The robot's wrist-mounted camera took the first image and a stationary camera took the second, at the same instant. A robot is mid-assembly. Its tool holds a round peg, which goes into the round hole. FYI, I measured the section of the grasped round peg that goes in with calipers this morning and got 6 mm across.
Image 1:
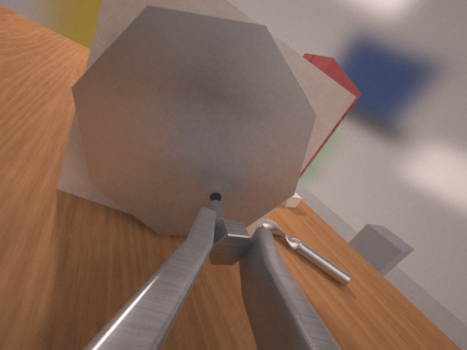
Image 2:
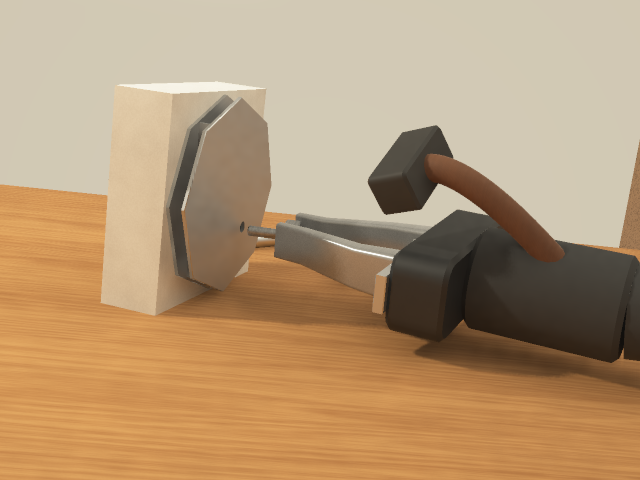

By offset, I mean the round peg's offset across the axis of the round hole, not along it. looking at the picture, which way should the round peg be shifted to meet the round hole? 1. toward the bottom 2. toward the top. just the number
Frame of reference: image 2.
2

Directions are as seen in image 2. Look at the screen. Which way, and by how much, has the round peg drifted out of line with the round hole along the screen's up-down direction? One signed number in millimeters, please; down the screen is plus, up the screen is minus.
+1 mm

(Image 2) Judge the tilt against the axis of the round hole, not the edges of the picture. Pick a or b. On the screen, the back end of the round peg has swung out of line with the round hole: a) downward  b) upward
b

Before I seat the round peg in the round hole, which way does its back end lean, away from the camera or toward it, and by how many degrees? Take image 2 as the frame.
Away from the camera, by 12 degrees.

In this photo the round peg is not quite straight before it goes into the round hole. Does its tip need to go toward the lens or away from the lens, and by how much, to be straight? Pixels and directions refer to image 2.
Away from the lens, 12°
